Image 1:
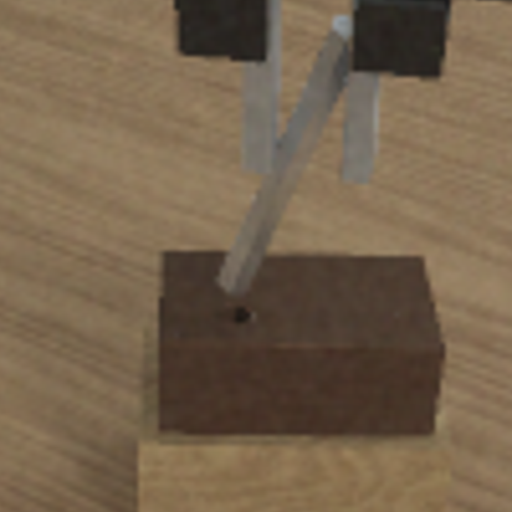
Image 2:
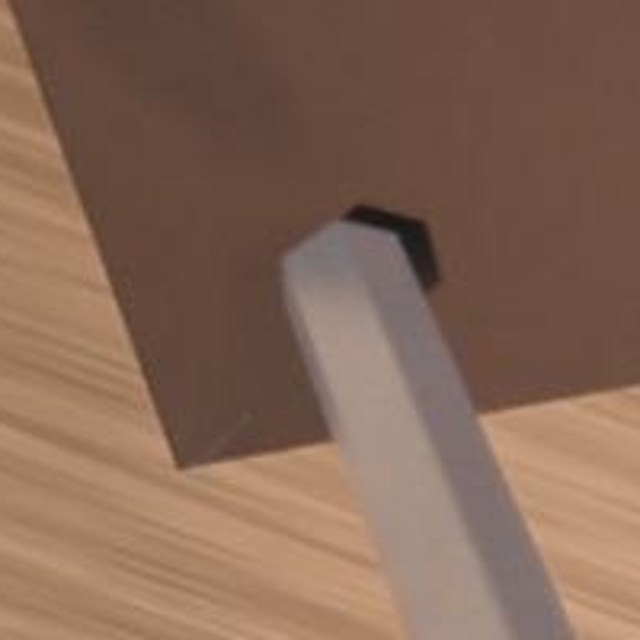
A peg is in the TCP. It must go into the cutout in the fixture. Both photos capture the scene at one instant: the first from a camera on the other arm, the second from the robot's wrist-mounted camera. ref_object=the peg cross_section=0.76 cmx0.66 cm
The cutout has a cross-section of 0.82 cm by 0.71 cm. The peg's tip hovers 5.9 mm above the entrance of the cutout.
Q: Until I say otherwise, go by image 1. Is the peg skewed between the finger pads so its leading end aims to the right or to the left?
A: Left
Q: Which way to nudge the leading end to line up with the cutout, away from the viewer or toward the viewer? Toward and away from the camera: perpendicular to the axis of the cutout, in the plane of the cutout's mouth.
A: Toward
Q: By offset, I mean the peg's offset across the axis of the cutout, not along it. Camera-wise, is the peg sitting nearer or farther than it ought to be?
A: farther
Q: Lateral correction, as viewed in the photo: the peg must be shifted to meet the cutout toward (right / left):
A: Right
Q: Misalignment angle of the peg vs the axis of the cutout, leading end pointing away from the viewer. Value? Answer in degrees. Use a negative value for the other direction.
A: 14
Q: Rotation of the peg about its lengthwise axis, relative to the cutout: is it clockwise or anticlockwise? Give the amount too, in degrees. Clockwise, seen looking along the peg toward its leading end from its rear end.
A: 11° clockwise
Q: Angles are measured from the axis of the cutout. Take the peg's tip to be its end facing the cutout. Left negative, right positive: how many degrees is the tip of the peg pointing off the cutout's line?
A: -17°
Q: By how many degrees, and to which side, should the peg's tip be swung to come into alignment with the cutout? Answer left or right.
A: 17 degrees, right
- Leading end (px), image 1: (233, 282)
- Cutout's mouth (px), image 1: (235, 313)
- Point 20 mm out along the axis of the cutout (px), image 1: (239, 227)
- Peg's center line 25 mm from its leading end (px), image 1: (273, 194)
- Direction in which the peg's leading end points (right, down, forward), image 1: [-0.31, 0.56, 0.77]
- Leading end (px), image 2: (341, 272)
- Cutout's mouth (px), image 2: (375, 263)
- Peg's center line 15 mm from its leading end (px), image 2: (413, 450)
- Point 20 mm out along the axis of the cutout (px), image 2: (342, 449)
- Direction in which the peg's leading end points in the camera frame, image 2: [-0.32, -0.58, 0.75]
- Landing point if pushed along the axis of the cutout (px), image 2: (351, 224)
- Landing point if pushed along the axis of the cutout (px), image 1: (231, 306)
